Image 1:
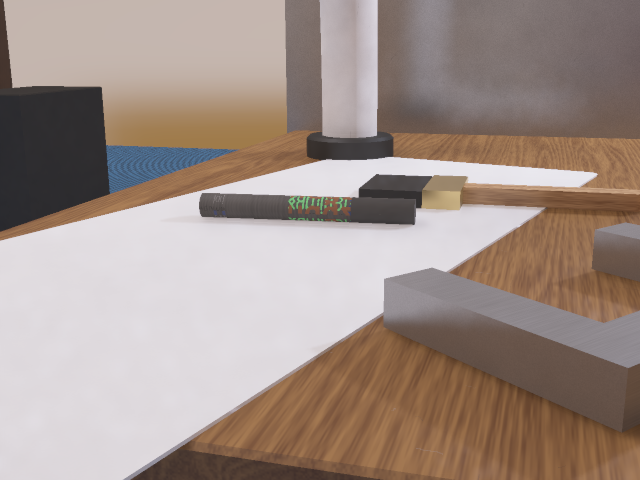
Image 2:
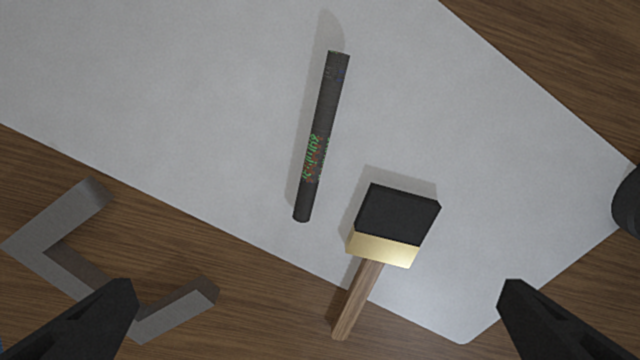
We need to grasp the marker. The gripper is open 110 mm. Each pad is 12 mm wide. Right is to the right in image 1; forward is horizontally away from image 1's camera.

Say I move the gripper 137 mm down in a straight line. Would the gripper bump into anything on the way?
No.
